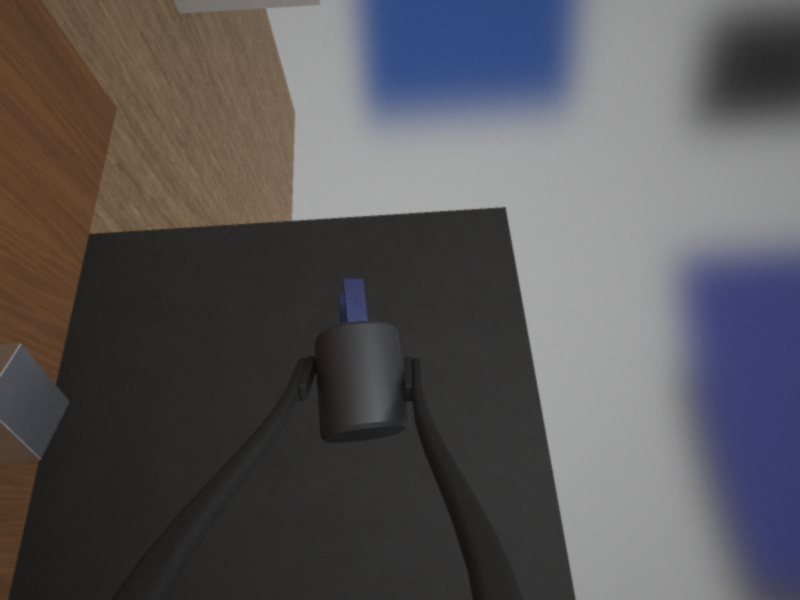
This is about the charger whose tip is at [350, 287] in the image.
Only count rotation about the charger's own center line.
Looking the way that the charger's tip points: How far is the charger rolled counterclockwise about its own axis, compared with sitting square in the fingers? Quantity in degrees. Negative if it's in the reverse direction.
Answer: -14
